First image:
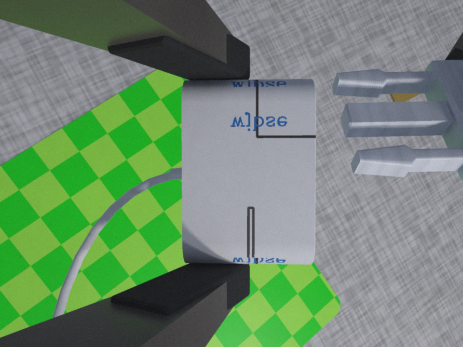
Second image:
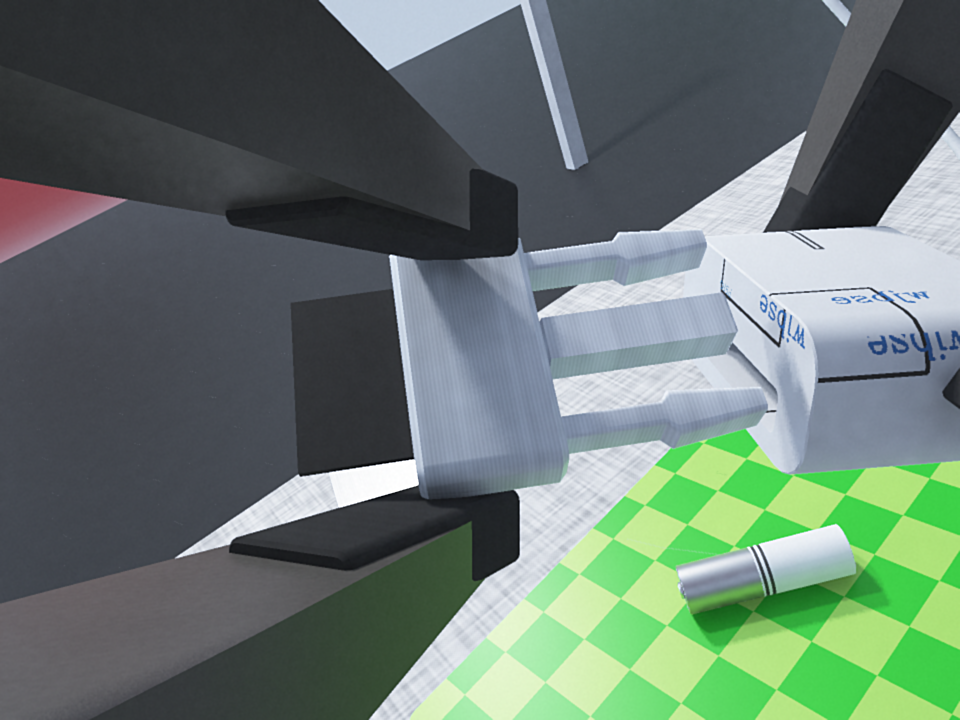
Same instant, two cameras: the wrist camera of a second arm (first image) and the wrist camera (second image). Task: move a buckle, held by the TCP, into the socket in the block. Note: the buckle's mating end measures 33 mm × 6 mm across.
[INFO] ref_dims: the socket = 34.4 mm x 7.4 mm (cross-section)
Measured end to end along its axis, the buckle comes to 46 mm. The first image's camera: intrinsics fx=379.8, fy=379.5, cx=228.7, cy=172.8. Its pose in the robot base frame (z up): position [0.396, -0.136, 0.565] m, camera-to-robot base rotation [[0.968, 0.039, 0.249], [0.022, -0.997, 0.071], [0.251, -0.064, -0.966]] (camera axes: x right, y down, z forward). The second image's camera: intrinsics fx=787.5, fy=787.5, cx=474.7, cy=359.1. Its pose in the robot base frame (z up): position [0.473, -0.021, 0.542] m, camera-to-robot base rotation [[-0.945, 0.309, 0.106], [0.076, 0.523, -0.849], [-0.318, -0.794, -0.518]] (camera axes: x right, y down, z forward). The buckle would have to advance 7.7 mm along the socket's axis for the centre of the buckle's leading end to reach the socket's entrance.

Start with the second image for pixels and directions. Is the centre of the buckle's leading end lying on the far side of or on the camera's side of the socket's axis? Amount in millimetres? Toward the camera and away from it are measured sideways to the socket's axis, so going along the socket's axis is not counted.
19 mm to the camera's side
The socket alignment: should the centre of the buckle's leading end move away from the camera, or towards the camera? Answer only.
away
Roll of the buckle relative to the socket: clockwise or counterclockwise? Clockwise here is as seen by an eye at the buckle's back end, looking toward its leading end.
clockwise
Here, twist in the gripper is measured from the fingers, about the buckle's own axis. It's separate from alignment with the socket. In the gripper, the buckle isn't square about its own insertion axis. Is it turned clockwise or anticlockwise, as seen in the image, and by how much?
anticlockwise, 30.6°
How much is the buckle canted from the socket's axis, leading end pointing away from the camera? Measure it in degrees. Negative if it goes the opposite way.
-0.7
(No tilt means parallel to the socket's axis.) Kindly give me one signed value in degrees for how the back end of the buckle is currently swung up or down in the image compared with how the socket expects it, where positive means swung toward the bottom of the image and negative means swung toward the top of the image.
+4.3°
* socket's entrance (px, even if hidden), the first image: x=306, y=173
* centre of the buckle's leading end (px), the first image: x=344, y=120
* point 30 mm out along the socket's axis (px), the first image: x=408, y=173
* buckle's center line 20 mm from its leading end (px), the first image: x=420, y=118
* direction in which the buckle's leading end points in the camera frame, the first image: [-1.00, 0.02, -0.02]
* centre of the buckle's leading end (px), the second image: x=727, y=323
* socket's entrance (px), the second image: x=730, y=363
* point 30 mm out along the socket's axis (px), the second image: x=551, y=375
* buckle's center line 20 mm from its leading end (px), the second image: x=587, y=343
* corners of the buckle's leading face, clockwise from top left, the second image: x=701, y=227, x=769, y=407, x=755, y=427, x=692, y=252
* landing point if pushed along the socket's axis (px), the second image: x=780, y=319
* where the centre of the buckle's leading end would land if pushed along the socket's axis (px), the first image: x=314, y=120
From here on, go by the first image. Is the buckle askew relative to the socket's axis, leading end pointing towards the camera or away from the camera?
towards
